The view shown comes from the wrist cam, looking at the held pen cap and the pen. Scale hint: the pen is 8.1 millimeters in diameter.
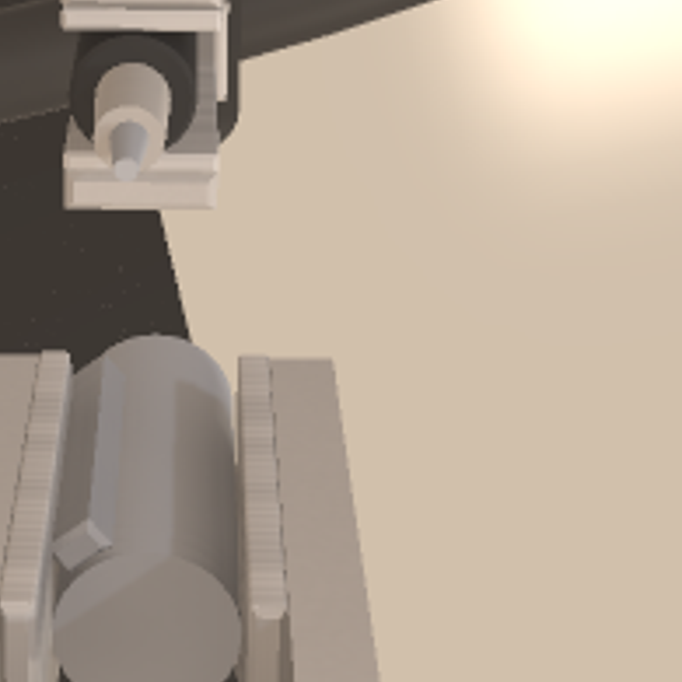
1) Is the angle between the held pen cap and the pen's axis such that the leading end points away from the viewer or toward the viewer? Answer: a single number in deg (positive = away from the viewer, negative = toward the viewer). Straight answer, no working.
1.2

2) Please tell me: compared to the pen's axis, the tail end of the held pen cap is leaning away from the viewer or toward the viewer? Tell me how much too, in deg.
Toward, 1.2°

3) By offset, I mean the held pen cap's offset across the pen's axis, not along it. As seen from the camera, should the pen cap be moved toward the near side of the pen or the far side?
near

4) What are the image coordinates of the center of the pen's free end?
(126, 170)

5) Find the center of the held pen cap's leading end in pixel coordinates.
(156, 402)

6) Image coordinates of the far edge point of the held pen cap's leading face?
(151, 470)

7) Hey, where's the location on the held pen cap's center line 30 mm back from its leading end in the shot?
(148, 602)

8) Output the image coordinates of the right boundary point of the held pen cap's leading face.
(232, 407)

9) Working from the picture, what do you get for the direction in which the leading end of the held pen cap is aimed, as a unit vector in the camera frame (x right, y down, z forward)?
[0.01, -0.39, 0.92]

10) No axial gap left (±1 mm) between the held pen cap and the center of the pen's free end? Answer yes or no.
No

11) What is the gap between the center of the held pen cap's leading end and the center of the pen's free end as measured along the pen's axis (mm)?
40 mm

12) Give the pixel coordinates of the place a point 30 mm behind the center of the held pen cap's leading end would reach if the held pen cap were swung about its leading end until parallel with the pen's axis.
(147, 610)

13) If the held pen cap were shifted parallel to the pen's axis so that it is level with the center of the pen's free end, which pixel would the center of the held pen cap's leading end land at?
(163, 215)

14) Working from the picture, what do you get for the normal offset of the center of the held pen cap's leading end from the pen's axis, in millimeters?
6 mm
